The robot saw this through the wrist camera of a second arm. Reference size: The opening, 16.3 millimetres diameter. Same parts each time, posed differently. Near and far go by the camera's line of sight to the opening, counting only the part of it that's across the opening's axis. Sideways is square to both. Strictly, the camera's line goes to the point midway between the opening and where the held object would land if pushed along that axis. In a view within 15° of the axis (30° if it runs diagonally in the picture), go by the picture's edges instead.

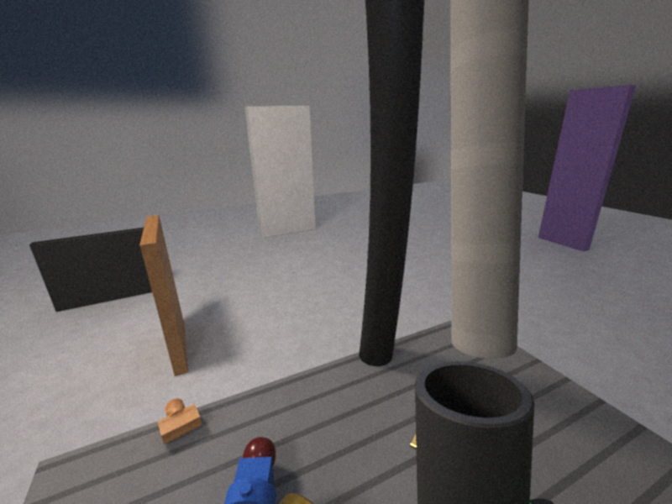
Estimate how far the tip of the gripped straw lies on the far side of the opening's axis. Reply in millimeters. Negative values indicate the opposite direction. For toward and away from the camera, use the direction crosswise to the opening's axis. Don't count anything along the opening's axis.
0

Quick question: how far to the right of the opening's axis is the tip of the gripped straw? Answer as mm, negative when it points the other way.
2

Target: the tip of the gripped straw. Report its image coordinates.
(483, 343)

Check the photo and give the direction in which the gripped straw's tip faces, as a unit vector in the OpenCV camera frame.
[0.06, 0.98, 0.17]

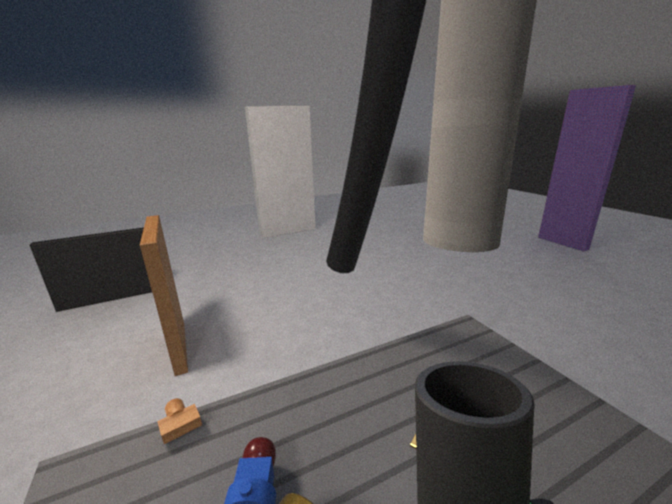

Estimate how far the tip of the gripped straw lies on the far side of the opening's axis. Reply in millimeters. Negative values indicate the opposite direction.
-8

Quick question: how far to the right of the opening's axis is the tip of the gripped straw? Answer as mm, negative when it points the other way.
-2

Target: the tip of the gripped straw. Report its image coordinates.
(460, 241)

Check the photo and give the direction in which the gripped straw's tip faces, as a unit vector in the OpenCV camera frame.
[0.01, 0.95, 0.31]

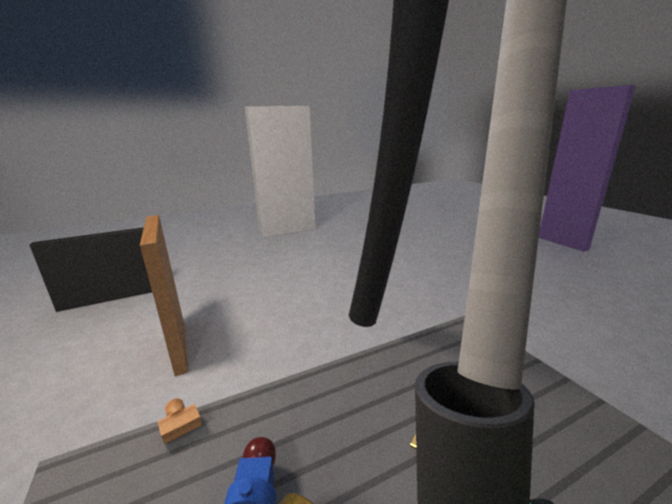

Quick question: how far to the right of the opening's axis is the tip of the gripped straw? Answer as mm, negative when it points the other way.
3

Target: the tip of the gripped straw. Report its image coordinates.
(488, 378)

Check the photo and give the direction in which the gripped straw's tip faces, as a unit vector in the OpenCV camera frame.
[-0.16, 0.99, -0.07]

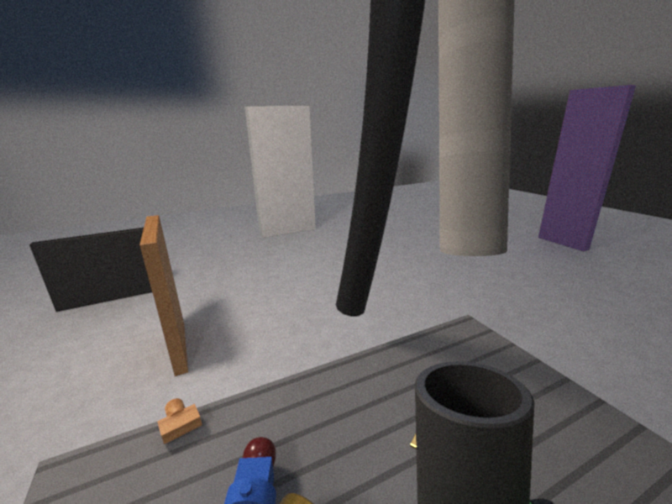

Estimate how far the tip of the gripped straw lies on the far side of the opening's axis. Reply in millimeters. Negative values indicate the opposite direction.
0

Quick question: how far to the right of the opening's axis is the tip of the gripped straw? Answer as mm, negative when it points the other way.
0

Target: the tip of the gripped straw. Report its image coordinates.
(472, 250)

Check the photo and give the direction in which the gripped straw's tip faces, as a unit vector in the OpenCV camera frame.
[0.06, 0.98, 0.17]

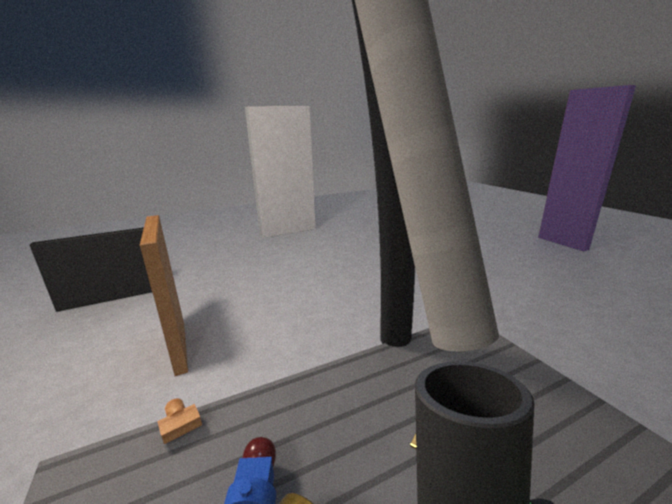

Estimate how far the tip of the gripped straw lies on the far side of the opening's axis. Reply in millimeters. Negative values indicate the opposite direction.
-4

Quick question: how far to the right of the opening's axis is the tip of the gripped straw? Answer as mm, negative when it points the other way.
-1

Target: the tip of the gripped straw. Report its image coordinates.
(464, 337)

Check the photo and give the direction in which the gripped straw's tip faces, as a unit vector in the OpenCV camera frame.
[0.24, 0.97, 0.07]

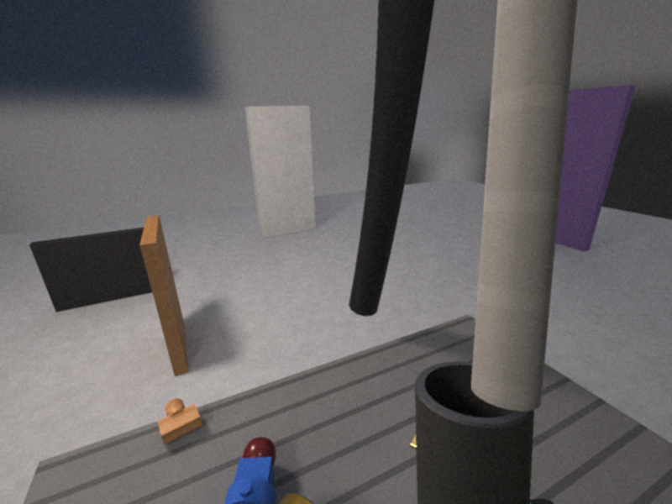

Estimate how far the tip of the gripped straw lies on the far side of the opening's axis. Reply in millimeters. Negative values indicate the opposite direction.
-2

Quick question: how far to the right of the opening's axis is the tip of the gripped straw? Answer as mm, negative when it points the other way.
5

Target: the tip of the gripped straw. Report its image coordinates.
(504, 393)

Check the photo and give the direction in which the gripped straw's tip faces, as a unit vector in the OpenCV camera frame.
[-0.03, 1.00, 0.09]
